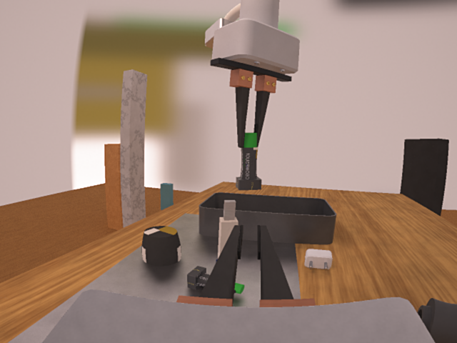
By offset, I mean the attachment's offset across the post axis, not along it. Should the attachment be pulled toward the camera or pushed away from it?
pushed
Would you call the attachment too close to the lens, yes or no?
Yes
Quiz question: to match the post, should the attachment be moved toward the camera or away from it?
Away from it
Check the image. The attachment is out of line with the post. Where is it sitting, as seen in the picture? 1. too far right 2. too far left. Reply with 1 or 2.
1
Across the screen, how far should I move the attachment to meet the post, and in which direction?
18.9 mm to the left
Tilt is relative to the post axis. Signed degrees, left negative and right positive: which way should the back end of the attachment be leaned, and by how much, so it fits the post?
+3°
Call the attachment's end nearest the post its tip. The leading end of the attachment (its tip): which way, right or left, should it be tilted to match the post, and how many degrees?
Left, 3°
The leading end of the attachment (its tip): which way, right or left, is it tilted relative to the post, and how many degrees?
Right, 3°
